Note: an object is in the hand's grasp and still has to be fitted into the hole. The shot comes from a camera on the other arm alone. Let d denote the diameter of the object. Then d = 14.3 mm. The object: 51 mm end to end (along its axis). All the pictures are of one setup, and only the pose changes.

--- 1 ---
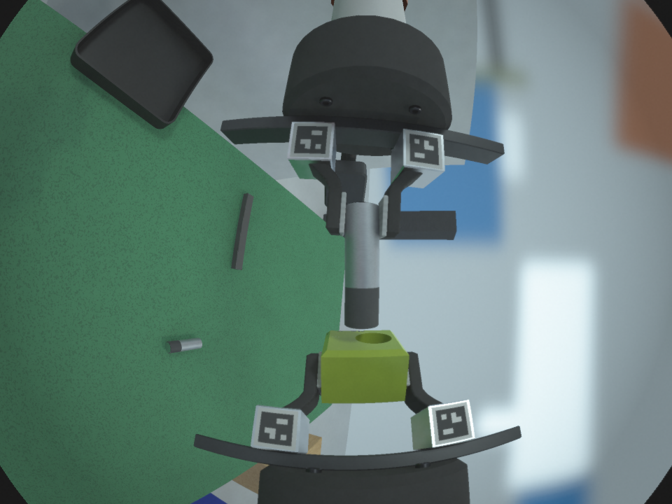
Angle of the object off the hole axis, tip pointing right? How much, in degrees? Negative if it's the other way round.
0

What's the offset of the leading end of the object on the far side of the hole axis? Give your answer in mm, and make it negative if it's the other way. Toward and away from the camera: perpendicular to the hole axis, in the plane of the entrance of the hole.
-4.8
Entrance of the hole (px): (373, 337)
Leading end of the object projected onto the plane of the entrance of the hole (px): (361, 341)
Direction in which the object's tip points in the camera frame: [0.00, 1.00, -0.04]

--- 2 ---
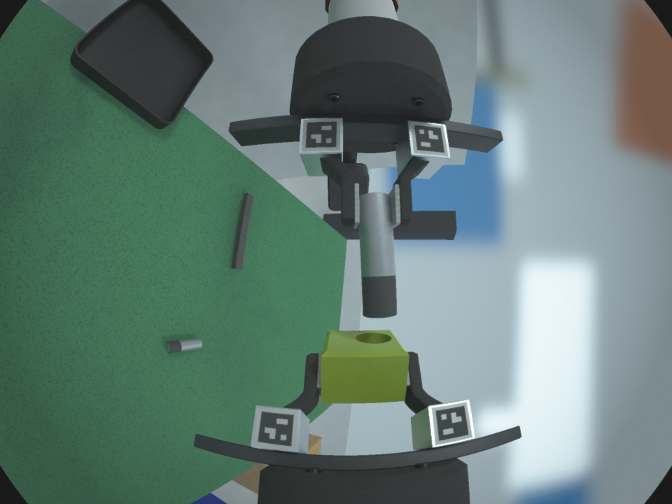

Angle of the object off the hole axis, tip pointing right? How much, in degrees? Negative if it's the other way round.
3

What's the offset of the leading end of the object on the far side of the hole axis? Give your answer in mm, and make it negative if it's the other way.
-4.9
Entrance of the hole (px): (373, 337)
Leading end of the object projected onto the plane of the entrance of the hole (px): (379, 341)
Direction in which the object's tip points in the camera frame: [0.04, 1.00, -0.09]

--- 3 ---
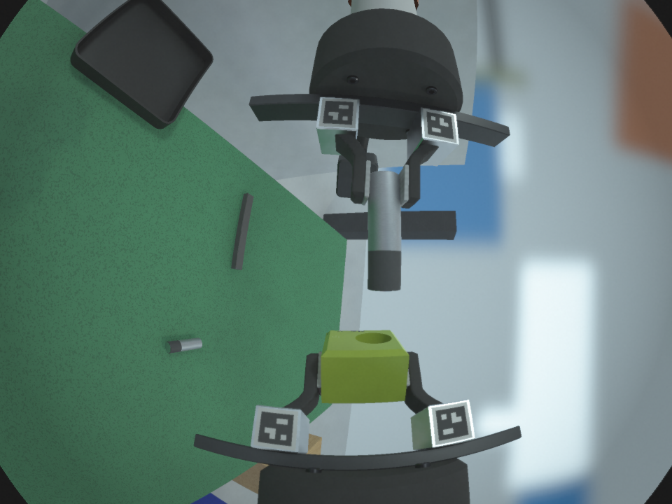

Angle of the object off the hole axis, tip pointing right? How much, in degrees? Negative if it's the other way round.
0

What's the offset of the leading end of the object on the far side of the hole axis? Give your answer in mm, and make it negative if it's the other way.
-0.9
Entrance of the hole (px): (373, 337)
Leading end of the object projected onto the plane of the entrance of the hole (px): (382, 338)
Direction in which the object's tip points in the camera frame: [-0.01, 1.00, -0.04]

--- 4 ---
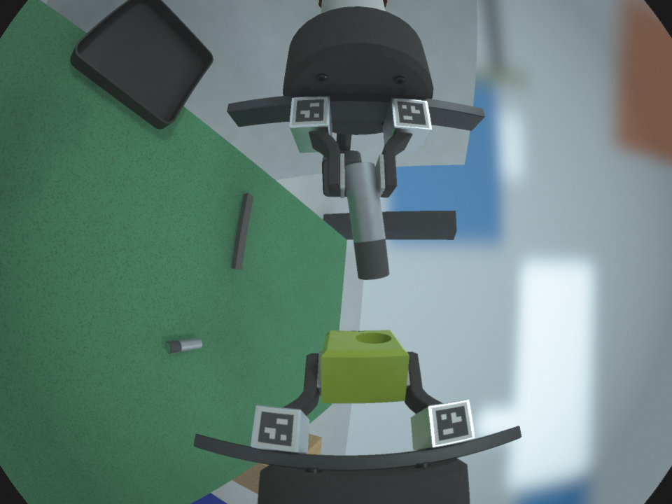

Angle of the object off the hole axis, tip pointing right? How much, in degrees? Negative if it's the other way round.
7

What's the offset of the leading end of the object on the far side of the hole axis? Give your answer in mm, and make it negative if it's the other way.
5.1
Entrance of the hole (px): (373, 337)
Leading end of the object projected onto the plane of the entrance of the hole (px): (372, 334)
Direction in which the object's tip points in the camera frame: [0.14, 0.99, 0.09]

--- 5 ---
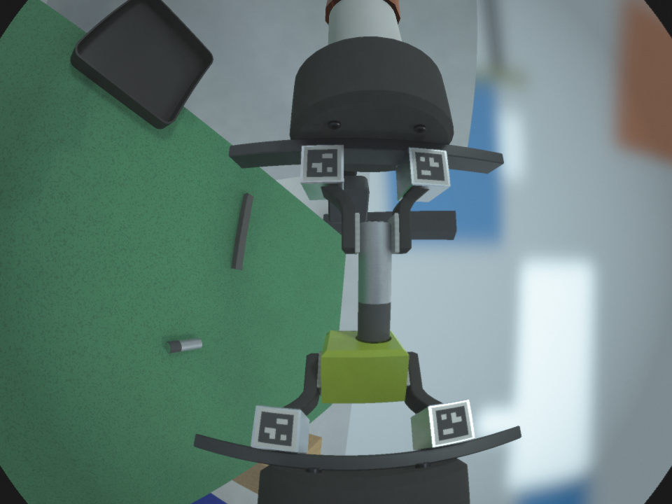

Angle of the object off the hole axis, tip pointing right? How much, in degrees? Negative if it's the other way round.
0

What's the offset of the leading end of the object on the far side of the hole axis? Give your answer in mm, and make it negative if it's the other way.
0.0
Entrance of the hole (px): (373, 337)
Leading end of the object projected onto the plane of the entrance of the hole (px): (373, 337)
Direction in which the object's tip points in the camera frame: [0.00, 1.00, -0.04]

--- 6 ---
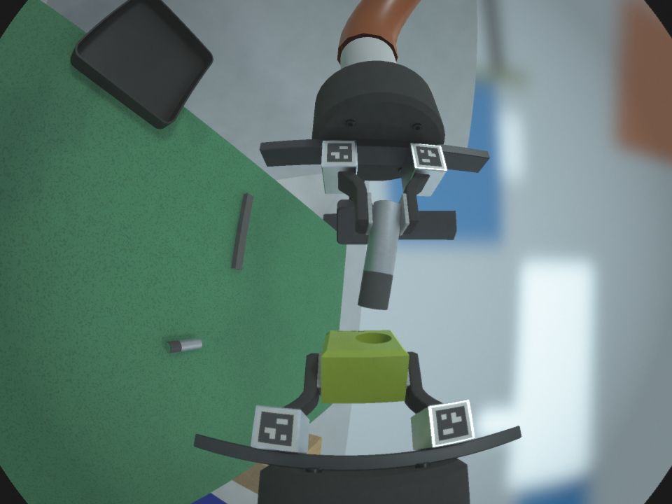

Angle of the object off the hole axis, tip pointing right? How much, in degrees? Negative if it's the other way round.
-9

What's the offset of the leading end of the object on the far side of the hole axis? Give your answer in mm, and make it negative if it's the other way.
7.9
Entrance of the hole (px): (373, 337)
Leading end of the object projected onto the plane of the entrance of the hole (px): (371, 332)
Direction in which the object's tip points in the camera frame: [-0.17, 0.98, -0.11]

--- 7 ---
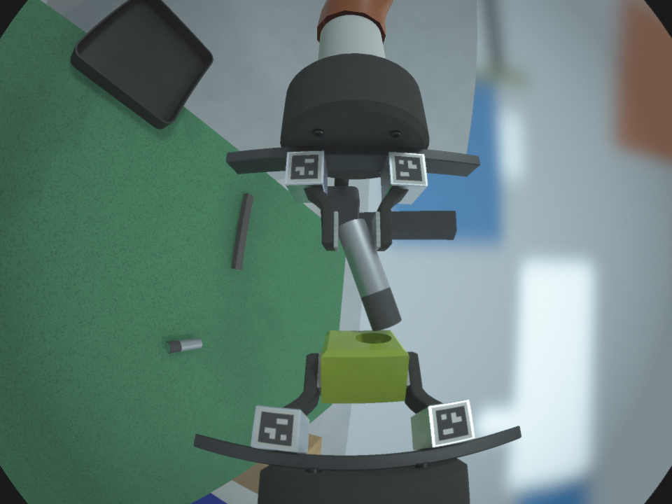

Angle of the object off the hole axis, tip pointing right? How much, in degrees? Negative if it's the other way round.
21

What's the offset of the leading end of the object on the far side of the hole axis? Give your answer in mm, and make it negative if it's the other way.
4.6
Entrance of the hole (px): (373, 337)
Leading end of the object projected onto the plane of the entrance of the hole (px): (386, 335)
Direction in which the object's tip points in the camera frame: [0.33, 0.93, -0.18]

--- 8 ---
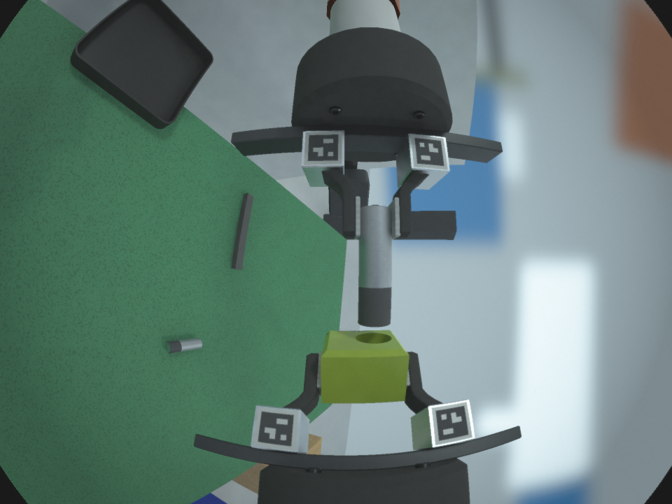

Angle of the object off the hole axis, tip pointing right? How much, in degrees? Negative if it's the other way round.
0

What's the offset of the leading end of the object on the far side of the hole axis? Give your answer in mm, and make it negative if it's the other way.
-0.5
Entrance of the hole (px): (373, 337)
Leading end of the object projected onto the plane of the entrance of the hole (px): (373, 338)
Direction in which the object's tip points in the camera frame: [-0.01, 1.00, -0.04]
